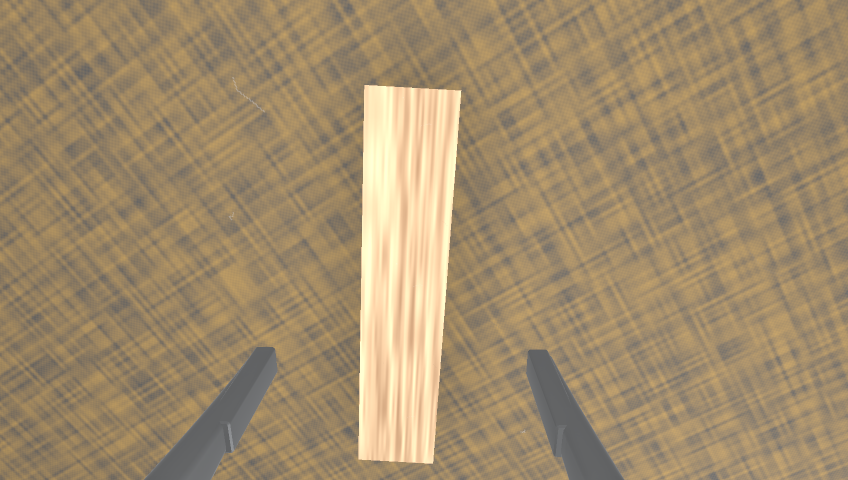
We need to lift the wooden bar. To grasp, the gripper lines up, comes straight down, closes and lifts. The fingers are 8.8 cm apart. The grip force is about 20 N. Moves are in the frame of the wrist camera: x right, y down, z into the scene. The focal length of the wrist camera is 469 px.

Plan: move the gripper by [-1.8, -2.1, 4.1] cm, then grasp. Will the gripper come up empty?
No.

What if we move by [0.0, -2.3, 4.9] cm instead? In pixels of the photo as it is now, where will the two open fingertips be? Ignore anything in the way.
[310, 283] and [503, 284]

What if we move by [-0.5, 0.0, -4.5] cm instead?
[204, 403] and [546, 407]

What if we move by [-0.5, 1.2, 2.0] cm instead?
[279, 377] and [502, 379]

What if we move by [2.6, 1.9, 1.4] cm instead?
[355, 400] and [587, 403]

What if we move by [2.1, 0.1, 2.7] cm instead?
[348, 344] and [564, 346]
